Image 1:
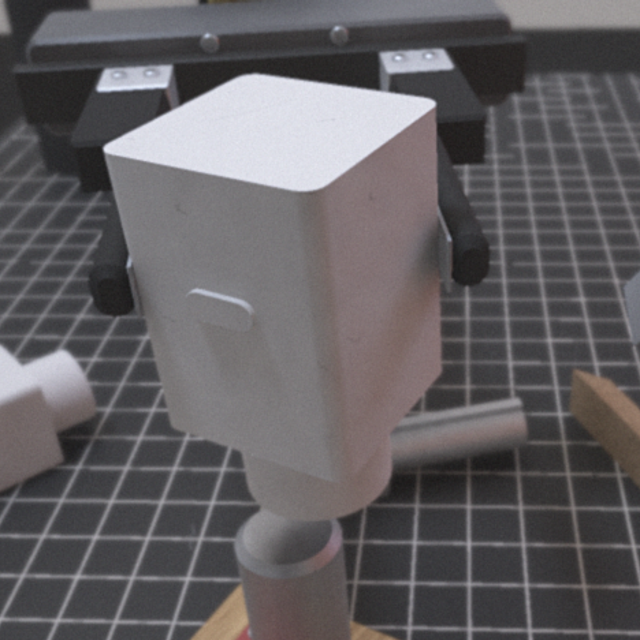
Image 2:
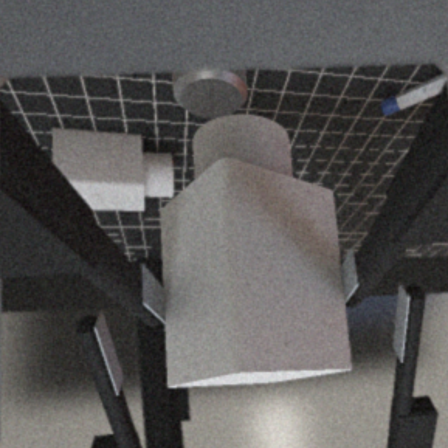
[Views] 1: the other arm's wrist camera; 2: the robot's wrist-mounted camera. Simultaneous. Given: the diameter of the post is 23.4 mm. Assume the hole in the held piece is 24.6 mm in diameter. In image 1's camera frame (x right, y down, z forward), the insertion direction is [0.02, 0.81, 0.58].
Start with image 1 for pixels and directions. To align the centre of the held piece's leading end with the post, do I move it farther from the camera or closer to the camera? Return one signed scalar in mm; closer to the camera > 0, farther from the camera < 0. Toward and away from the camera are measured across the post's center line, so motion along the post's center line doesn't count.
0
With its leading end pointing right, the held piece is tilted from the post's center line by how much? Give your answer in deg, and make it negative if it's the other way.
1
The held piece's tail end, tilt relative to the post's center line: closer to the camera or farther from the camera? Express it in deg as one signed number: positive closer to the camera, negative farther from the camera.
1
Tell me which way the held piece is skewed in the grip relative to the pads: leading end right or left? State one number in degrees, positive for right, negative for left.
1
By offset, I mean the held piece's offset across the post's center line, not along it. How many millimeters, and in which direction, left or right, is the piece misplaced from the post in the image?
8 mm, right
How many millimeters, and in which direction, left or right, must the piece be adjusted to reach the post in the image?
8 mm, left
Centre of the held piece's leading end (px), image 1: [319, 471]
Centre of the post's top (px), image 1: [287, 532]
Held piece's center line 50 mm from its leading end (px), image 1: [292, 258]
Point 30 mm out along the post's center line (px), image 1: [272, 422]
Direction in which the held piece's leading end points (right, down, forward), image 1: [0.04, 0.80, 0.60]
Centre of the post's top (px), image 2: [211, 99]
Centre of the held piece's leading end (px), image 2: [241, 142]
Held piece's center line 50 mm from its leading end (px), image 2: [253, 296]
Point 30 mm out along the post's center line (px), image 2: [219, 186]
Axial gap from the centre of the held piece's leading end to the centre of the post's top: 16 mm
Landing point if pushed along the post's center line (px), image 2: [237, 97]
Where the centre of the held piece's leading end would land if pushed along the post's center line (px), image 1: [325, 526]
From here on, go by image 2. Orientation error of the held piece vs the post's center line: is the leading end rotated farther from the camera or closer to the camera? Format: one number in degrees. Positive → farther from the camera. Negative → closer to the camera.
-1
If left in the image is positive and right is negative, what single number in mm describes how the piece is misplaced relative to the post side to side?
-8 mm
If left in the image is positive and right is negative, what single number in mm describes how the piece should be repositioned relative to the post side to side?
+8 mm
